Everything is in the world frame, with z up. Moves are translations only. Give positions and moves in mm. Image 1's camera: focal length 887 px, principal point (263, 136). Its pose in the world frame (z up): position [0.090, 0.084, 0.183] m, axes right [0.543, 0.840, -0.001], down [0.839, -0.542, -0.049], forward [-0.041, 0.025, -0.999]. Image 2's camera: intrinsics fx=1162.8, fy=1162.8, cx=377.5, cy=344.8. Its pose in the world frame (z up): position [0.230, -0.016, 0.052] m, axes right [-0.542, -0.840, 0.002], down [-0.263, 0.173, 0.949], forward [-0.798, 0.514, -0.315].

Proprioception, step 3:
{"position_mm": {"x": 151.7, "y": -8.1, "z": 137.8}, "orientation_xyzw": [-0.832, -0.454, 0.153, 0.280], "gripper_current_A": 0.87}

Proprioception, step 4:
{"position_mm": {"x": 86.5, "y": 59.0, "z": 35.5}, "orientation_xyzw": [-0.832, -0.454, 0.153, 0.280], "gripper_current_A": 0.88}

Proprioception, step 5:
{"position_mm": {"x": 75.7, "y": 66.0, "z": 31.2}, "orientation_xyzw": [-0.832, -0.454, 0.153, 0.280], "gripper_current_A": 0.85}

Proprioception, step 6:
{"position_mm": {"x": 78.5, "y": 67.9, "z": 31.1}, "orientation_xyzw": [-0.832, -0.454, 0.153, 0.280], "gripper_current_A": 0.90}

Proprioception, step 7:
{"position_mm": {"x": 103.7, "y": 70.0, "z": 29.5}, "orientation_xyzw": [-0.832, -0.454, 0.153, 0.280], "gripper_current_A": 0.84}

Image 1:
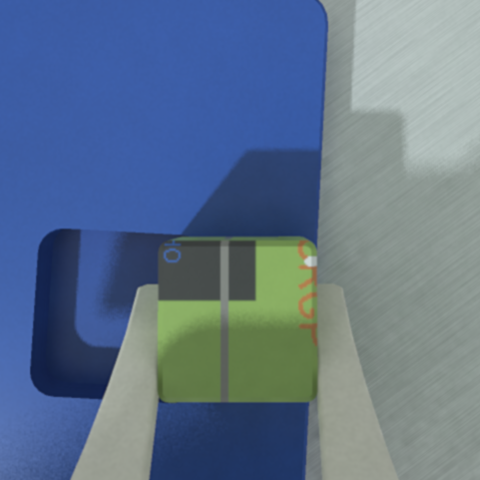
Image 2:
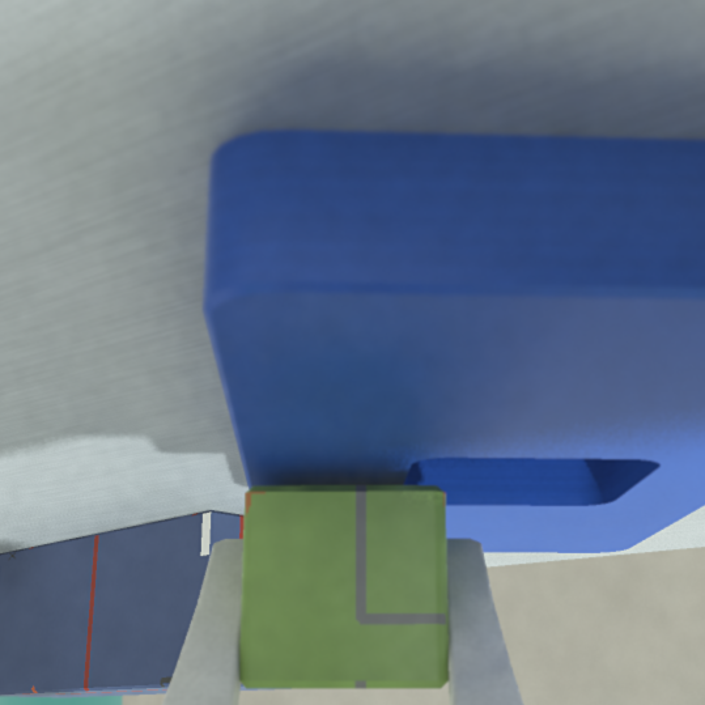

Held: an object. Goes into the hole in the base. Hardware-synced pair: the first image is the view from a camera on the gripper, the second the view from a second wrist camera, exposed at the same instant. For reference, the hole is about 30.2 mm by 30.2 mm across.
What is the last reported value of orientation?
[-0.832, -0.454, 0.153, 0.280]

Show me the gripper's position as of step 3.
{"x": 151.7, "y": -8.1, "z": 137.8}

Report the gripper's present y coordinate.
70.0 mm
